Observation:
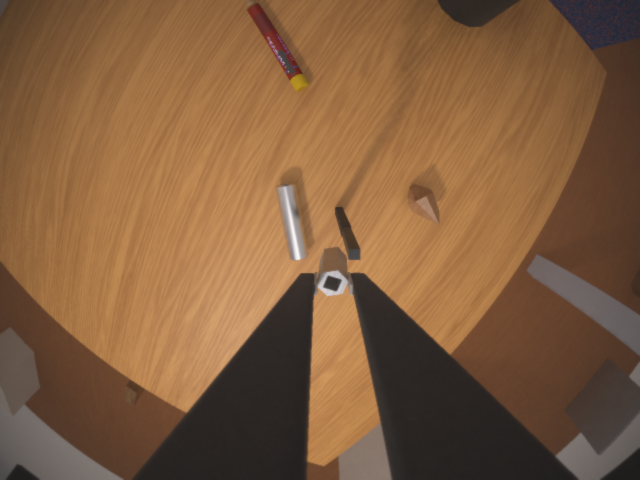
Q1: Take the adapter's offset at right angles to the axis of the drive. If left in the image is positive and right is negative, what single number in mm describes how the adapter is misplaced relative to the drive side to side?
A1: +11.3 mm
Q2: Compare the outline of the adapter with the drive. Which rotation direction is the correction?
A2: Counterclockwise
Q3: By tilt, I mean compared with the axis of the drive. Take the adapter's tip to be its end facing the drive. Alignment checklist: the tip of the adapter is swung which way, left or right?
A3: right
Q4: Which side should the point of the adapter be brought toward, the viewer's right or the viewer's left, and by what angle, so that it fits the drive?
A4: The viewer's left, 4.7°
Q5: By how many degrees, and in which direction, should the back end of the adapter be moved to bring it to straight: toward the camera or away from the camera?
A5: 5.5°, toward the camera
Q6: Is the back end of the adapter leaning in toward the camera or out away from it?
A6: away
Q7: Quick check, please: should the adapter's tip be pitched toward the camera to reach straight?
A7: No
